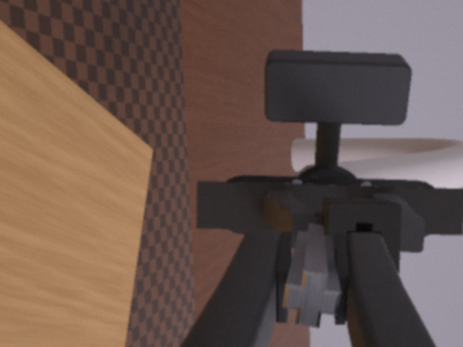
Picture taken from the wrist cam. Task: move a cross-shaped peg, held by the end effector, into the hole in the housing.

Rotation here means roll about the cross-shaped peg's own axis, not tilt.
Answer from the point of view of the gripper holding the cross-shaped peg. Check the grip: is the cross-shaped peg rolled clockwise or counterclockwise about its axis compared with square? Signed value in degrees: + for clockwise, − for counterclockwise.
7.3
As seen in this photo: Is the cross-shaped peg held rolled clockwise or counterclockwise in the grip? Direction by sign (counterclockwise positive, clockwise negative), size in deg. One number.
-7.3
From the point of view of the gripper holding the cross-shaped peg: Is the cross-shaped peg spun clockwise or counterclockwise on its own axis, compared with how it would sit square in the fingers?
Clockwise
